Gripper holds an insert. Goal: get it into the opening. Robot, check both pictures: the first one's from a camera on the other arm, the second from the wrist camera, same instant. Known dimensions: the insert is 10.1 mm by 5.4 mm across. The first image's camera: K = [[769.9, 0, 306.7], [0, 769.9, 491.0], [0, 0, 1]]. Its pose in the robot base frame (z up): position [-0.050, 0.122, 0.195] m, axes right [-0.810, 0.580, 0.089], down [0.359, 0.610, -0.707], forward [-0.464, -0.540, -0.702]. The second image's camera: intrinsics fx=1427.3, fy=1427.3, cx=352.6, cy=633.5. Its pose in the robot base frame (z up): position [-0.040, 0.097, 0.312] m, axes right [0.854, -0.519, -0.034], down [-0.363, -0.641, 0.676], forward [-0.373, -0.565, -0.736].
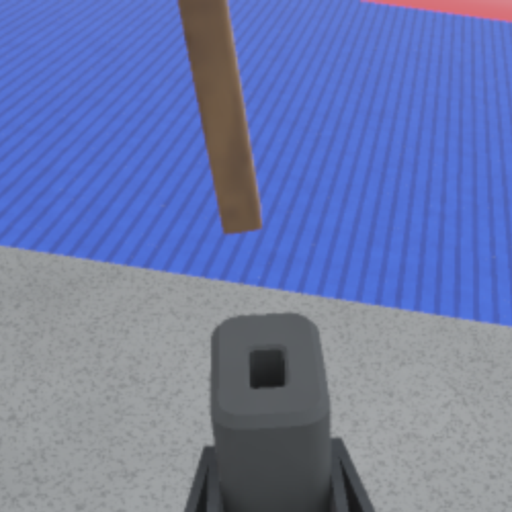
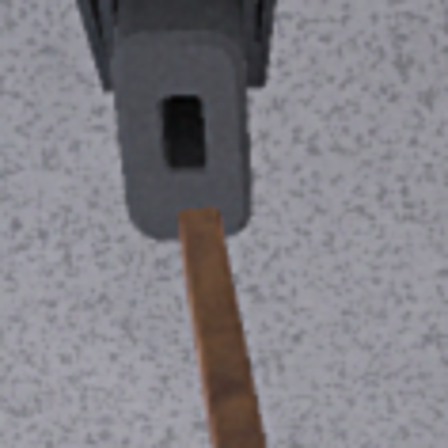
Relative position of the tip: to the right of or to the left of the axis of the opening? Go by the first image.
Left

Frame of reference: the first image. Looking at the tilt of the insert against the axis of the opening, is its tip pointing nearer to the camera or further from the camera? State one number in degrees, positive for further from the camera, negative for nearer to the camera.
-4

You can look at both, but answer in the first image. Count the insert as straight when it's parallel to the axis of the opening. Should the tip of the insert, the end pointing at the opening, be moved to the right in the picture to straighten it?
No

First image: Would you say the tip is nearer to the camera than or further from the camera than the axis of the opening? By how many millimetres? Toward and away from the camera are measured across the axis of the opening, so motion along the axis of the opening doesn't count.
Further, 5 mm

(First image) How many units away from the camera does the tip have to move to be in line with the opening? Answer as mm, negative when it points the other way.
-5
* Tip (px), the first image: x=242, y=218
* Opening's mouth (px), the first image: x=266, y=365
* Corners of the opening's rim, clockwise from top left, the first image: x=247, y=347, x=283, y=345, x=286, y=384, x=249, y=386
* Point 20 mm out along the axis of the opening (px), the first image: x=258, y=243
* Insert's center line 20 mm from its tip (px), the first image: x=213, y=57
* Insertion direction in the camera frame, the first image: [0.02, 0.71, 0.70]
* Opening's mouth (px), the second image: x=184, y=134
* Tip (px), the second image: x=201, y=244
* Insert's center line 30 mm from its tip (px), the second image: x=227, y=387
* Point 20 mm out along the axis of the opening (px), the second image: x=182, y=203
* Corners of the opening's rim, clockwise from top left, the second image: x=160, y=98, x=202, y=96, x=207, y=170, x=167, y=171
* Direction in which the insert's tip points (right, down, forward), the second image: [-0.17, -0.72, 0.67]
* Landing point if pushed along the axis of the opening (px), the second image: x=201, y=168
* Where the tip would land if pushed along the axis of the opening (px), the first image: x=253, y=348

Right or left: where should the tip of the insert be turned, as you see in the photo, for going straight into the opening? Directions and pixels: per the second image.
right

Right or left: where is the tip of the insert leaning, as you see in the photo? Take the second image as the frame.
left
